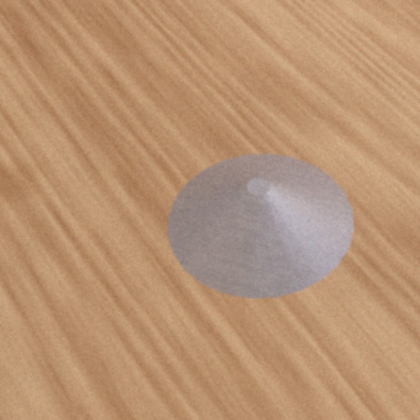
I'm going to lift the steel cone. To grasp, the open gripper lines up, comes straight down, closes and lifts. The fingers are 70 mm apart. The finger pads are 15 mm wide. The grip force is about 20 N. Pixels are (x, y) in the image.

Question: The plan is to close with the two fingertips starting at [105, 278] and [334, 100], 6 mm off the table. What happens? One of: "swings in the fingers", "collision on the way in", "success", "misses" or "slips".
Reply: slips
